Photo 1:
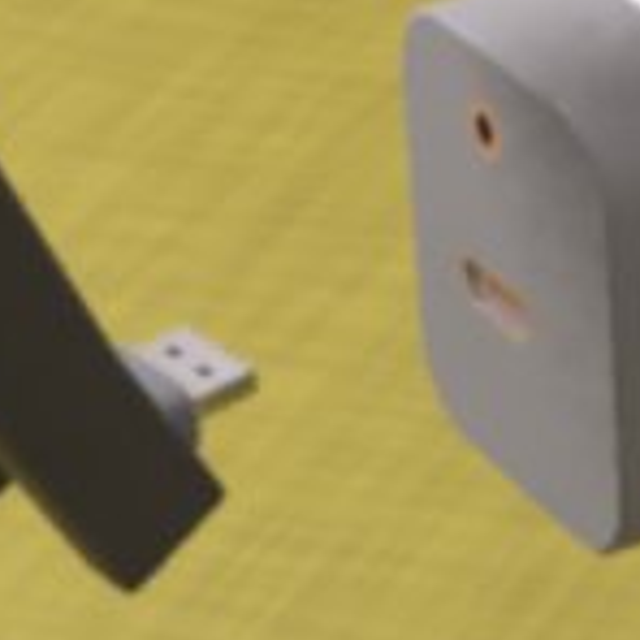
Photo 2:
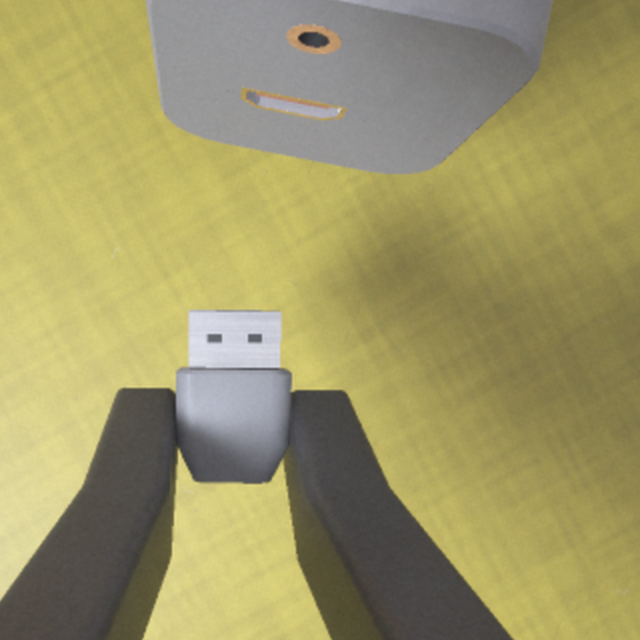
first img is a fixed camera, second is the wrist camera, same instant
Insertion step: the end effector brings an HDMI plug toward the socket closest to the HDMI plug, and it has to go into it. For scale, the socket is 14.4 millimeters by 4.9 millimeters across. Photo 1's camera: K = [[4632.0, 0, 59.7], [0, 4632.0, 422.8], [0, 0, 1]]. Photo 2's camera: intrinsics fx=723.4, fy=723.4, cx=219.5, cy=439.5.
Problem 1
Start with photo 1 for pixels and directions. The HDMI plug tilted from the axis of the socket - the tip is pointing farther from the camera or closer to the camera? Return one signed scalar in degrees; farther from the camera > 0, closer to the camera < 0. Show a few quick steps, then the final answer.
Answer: Tip at [223, 363]
10 mm back along its center line: [149, 400]
If it were straight, that would be at [141, 387]
The difference has a component of 2.9 px closer to the camera
At about 2.86 px/mm, that's 2.9 / 2.86 = 1.0 mm
Its tail end leans asin(1.0 / 10) = 6° that way, so its tip points farther from the camera
So: 6

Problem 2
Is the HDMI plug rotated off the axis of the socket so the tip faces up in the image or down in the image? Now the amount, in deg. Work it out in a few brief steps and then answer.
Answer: Tip at [223, 363]
10 mm back along its center line: [149, 400]
If it were straight, that would be at [141, 387]
The difference has a component of 14.3 px down in the image
At about 9.15 px/mm, that's 14.3 / 9.15 = 1.6 mm
Its tail end leans asin(1.6 / 10) = 9° that way, so its tip points up in the image
So: up, 9 degrees

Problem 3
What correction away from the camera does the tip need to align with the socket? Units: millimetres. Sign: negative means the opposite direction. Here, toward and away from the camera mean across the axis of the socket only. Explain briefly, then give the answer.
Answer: Photo 1: tip at [223, 363], socket at [495, 301]
Photo 2: tip at [234, 310], socket at [292, 105]
Let g be the gap along the axis, d the offset away from photo 1's camera, and s the offset downward in photo 1
s ≈ -1.9 mm
In photo 1 it looks 30.5 mm out along the axis: 0.92 g + 0.39 d = 30.5
In photo 2 it looks -3.1 mm across the axis (right is positive): -0.89 d + 0.45 s = -3.1
Solving: g = 32.1 mm, d = 2.5 mm
So: -2.5
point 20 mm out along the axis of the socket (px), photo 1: [334, 348]
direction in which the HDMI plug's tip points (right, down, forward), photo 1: [0.83, -0.41, 0.39]
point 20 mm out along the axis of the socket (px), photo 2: [268, 237]
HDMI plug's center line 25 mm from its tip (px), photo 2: [232, 468]
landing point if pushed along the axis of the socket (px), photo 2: [272, 101]
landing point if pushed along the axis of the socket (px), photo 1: [482, 287]
